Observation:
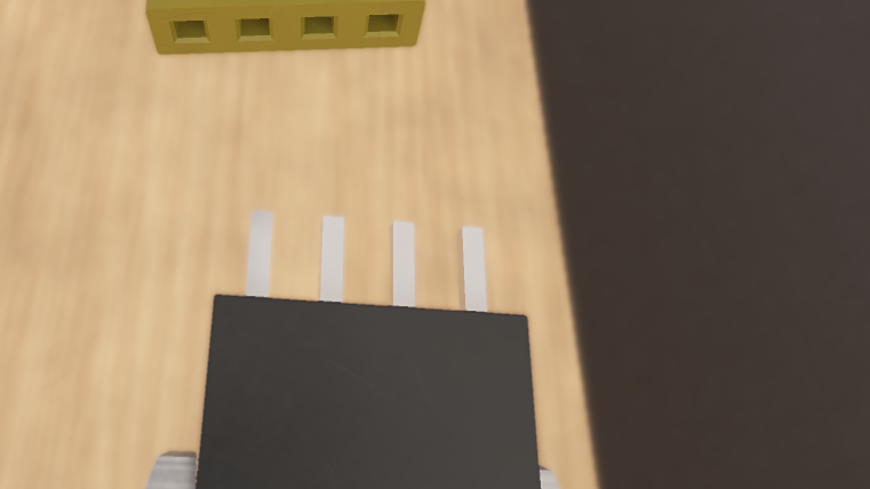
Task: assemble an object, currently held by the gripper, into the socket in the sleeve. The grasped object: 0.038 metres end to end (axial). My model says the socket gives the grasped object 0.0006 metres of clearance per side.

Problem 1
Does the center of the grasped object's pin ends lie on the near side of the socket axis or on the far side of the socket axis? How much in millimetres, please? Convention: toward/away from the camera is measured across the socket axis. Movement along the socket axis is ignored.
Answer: 4.0 mm to the far side
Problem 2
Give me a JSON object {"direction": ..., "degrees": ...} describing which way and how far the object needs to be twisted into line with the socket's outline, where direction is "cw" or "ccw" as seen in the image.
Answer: {"direction": "ccw", "degrees": 5.8}
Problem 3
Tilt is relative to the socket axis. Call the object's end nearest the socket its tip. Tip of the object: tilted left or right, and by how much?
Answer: Right by 5.1°
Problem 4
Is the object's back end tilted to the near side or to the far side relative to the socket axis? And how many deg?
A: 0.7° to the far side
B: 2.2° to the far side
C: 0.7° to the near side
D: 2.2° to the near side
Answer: B
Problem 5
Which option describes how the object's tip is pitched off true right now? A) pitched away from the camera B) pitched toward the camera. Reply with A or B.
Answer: B
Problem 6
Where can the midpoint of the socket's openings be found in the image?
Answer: (287, 29)
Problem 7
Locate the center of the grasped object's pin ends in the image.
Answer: (367, 222)
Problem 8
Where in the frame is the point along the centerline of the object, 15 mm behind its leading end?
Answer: (365, 355)
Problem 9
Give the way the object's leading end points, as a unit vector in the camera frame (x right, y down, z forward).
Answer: [0.04, -0.91, 0.41]
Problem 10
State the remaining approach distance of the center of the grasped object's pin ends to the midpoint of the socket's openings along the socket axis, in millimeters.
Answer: 24.8 mm
